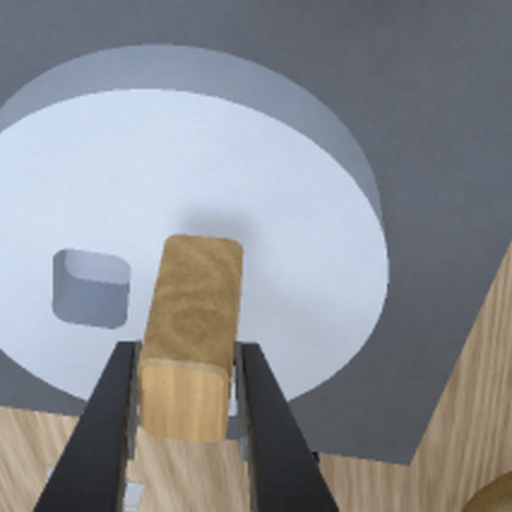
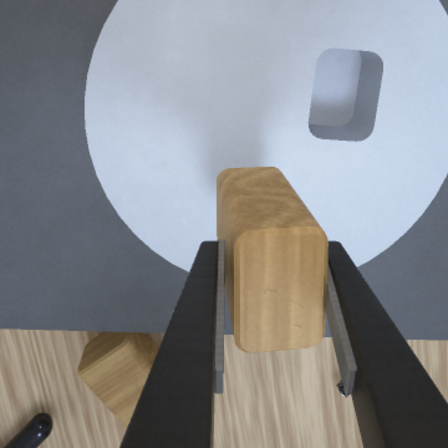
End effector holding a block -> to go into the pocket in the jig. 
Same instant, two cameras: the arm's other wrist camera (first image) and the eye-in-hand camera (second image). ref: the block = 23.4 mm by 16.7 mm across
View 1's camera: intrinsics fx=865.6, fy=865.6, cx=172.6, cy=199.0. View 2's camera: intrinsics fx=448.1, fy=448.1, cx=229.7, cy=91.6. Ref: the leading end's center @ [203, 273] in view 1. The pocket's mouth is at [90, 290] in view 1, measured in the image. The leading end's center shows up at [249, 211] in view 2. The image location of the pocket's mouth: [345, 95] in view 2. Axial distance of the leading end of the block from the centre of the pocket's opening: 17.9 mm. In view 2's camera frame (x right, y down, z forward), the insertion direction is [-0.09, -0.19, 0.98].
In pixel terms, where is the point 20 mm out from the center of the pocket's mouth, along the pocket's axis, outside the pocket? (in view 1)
[75, 349]
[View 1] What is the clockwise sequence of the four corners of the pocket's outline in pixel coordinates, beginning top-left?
[52, 246], [132, 257], [125, 331], [52, 320]
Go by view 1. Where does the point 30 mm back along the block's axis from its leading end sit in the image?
[185, 384]
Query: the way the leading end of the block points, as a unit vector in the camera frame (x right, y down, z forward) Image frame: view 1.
[0.14, -0.64, 0.75]
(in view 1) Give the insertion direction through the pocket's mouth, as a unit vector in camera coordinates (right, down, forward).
[0.11, -0.62, 0.78]
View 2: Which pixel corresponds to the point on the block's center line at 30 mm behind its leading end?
[276, 278]
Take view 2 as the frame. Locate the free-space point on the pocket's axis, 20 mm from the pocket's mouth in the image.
[373, 112]
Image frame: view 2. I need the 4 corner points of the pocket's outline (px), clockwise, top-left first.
[318, 46], [386, 52], [371, 142], [306, 137]
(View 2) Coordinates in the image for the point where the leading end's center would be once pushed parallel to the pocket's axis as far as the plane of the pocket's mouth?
[241, 183]
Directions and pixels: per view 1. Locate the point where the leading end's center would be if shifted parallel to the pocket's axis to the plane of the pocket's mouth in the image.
[209, 220]
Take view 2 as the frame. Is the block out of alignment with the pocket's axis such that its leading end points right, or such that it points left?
Left
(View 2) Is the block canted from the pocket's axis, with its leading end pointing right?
No
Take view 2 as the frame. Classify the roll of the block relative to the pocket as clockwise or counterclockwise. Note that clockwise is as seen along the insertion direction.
Counterclockwise
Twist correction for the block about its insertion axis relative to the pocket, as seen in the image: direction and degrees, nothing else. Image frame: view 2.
clockwise 6°
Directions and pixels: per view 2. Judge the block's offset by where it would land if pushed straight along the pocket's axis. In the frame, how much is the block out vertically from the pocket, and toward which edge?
25.3 mm, toward the bottom edge
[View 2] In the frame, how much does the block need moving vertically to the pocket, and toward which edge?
25.3 mm, toward the top edge
